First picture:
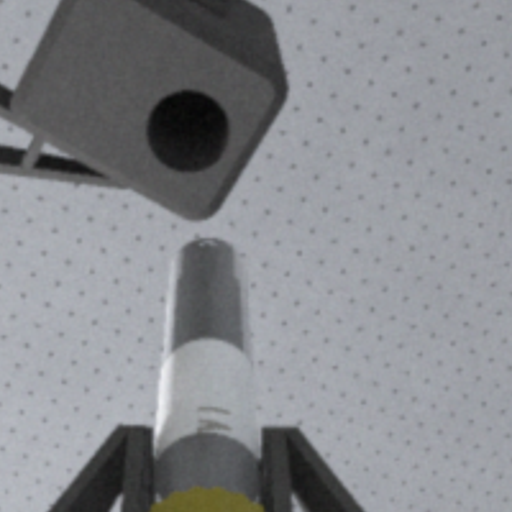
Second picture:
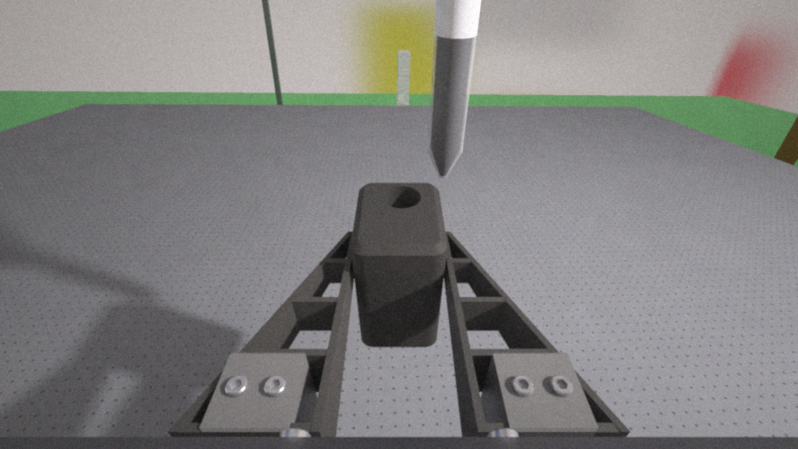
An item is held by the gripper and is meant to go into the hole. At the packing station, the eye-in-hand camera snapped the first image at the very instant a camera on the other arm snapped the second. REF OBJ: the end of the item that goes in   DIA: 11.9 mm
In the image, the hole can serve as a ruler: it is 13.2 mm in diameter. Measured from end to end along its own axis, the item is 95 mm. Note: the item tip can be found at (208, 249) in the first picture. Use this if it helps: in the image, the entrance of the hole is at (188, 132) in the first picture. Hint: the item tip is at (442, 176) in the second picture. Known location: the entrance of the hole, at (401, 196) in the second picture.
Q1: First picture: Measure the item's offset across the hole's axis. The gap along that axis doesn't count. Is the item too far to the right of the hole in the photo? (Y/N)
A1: Y
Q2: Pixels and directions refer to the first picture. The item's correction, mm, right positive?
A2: -3.7 mm
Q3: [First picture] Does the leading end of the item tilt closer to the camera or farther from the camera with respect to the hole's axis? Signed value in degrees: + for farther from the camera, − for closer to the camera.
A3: 0
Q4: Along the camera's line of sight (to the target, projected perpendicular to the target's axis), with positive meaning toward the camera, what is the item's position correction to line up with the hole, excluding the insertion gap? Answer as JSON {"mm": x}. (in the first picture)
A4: {"mm": 19.1}
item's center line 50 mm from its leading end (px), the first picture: (207, 392)
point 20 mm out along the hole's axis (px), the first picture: (185, 170)
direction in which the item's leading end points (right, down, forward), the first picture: [0.00, -0.46, 0.89]
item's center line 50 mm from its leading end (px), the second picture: (456, 22)
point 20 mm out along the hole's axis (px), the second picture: (402, 142)
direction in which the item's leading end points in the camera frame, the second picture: [0.00, 0.77, 0.63]
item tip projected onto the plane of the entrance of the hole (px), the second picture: (442, 177)
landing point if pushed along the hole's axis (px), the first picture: (208, 247)
